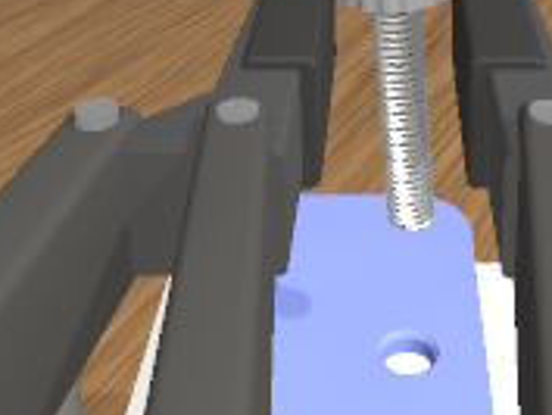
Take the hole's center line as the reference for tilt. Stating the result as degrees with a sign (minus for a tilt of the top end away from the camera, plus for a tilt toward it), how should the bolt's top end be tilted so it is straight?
-4.6°
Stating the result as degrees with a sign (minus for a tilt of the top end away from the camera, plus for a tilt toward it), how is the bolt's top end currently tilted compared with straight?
+4.6°
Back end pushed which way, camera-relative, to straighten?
Away from the camera.
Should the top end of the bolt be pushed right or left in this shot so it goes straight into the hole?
Right.
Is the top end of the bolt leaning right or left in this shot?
Left.
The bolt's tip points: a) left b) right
b
